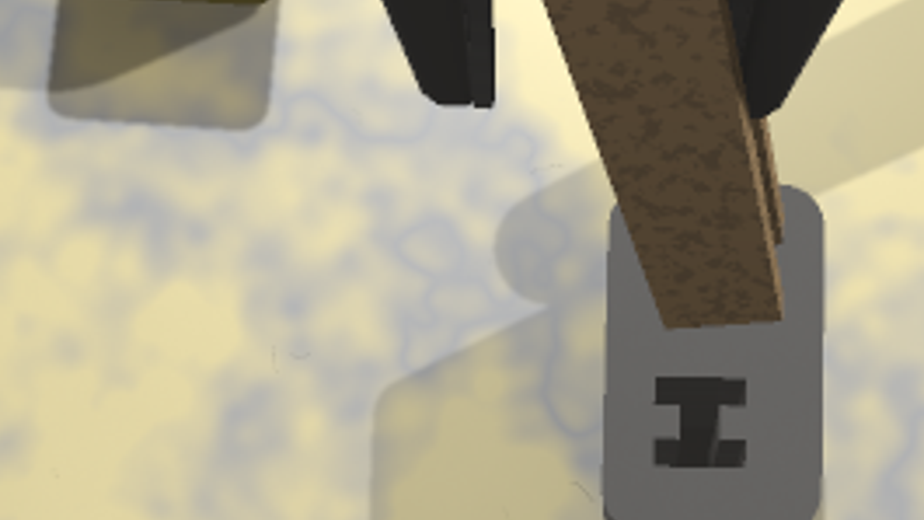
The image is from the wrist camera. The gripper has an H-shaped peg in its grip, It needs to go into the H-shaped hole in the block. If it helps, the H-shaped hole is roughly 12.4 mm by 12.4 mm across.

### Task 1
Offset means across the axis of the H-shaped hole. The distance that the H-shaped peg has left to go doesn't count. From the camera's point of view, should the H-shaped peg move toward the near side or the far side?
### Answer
Toward the near side.
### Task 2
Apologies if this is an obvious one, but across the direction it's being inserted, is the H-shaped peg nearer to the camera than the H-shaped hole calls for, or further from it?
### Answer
further
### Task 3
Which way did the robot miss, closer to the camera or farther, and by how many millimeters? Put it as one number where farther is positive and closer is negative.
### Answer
+2.8 mm
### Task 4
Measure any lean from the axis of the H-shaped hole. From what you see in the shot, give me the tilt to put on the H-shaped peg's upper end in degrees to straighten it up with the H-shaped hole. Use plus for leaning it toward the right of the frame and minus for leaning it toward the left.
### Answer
13°
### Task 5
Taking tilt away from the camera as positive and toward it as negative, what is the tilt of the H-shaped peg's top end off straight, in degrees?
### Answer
+6°
